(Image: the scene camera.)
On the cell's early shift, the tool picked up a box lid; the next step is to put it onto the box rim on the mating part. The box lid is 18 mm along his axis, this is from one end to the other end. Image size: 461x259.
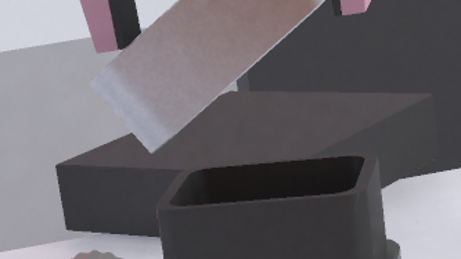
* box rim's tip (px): x=268, y=180
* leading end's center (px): x=246, y=63
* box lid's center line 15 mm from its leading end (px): x=195, y=5
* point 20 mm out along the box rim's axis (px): x=256, y=84
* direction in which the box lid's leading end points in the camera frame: [0.66, 0.73, 0.18]
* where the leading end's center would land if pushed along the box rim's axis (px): x=263, y=192
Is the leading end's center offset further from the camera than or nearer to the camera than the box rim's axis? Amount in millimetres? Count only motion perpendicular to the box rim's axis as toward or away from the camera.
nearer, 8.8 mm
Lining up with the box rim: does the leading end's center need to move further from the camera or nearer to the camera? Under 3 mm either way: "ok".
further
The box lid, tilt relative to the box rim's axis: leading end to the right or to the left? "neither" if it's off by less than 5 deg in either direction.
right
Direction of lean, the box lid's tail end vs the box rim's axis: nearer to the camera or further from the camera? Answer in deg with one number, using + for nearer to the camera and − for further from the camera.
-6.6
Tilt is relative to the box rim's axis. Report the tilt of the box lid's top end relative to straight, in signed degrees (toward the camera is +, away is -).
-6.6°
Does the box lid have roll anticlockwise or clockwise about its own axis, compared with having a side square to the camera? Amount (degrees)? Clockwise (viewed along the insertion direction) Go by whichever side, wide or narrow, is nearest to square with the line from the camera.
clockwise, 6.1 deg
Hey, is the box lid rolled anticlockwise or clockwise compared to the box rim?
anticlockwise
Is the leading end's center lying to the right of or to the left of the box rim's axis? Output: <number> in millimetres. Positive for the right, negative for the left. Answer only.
-1.5
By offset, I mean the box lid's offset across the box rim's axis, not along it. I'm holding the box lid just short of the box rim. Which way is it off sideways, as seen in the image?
Left.
